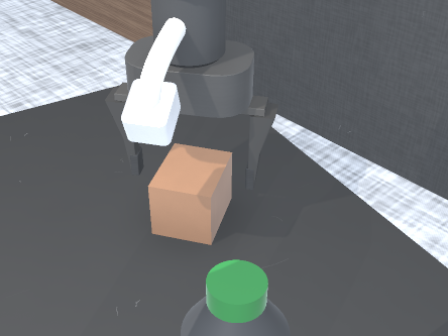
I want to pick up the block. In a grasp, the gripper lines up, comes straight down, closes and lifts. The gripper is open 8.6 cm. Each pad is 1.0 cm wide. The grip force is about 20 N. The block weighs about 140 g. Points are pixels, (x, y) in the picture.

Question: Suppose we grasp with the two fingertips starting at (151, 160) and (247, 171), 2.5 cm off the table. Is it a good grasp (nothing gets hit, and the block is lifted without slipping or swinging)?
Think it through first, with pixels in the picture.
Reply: Way in: clear.
The fingers overlap it by 2.3 cm from their tips.
They meet a corner or a slope.
That's too steep for friction to hold.
Answer: No
